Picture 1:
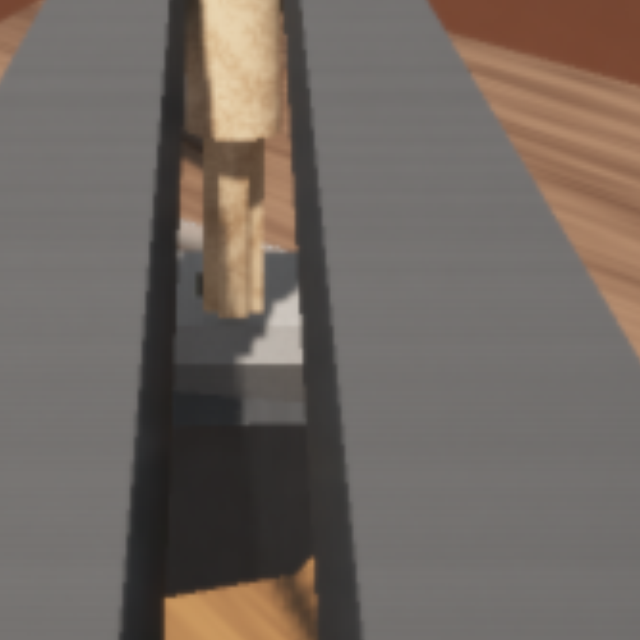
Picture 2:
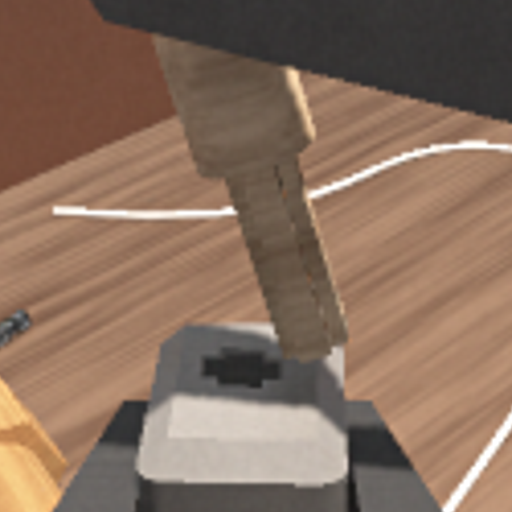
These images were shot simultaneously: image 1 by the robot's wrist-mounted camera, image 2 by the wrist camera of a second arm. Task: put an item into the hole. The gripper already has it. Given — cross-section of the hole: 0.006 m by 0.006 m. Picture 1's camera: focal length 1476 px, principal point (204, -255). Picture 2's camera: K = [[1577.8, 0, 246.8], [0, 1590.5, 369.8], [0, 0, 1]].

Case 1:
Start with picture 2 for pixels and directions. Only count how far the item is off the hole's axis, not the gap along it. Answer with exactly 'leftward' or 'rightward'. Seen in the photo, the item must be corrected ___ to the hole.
leftward
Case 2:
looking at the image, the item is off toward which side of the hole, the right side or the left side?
the right side
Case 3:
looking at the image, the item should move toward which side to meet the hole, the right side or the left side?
the left side
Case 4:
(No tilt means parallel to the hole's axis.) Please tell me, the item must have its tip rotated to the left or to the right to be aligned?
To the left.
